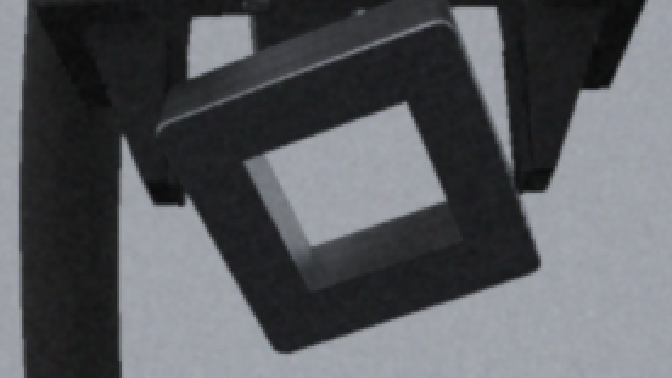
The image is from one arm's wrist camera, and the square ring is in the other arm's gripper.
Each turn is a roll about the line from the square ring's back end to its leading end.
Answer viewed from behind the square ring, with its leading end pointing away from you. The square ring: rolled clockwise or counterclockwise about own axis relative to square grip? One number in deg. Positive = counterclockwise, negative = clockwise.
-20
